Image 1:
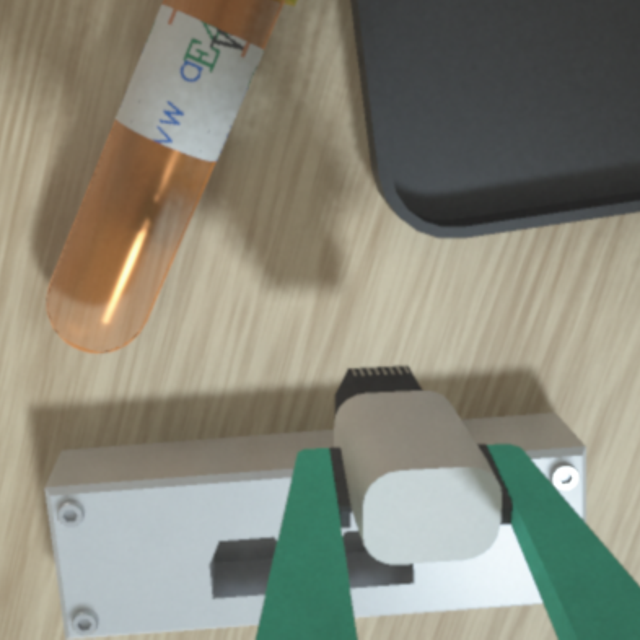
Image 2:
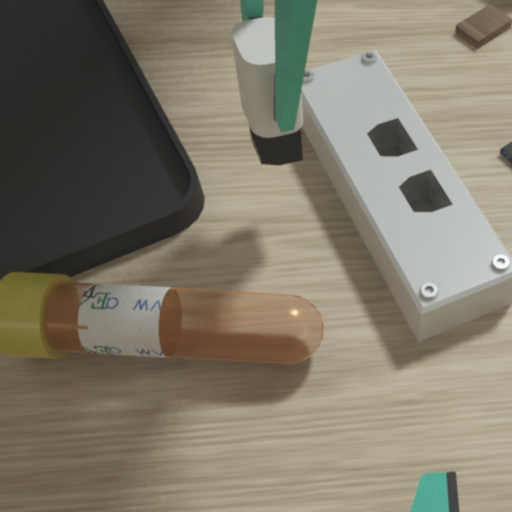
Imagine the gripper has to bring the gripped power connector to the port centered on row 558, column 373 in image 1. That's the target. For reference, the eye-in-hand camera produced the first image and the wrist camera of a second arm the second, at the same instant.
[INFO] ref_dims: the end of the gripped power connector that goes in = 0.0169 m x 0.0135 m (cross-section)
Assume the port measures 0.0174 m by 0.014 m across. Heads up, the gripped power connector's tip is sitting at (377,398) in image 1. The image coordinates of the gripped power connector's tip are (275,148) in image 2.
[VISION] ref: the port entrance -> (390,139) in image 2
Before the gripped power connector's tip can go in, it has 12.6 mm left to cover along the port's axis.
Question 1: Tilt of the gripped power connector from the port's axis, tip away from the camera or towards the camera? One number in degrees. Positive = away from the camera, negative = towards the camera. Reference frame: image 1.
-5

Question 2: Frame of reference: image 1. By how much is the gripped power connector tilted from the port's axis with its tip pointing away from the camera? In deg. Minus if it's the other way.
-5

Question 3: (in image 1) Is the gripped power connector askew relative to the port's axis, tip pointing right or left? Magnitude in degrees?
Left, 2 degrees

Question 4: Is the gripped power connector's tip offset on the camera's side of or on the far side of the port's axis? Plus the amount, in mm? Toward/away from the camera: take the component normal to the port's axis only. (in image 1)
Camera's side, 41 mm

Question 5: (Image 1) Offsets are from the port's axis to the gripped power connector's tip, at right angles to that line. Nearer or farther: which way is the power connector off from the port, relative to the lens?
Nearer
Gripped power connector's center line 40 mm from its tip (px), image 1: (429,510)
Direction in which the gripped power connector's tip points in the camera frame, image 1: [-0.06, -0.27, 0.96]
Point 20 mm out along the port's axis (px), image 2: (391,97)
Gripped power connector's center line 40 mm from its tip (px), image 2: (264,45)
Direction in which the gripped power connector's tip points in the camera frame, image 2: [-0.08, 0.56, 0.82]
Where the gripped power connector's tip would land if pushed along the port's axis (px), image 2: (280,173)
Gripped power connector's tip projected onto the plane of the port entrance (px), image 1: (368,375)
